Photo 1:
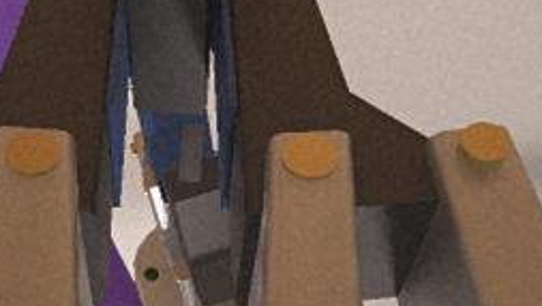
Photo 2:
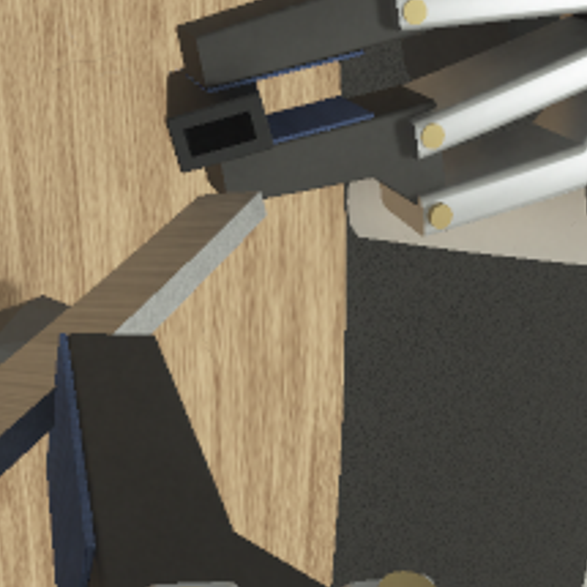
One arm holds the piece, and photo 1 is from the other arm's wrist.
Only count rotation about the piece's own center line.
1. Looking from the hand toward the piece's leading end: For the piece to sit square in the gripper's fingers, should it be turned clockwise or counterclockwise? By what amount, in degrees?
clockwise, 27 deg
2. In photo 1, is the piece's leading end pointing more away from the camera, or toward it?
toward
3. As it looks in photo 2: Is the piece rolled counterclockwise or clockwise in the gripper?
counterclockwise
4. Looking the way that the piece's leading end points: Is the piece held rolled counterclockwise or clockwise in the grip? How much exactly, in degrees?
counterclockwise, 27 deg
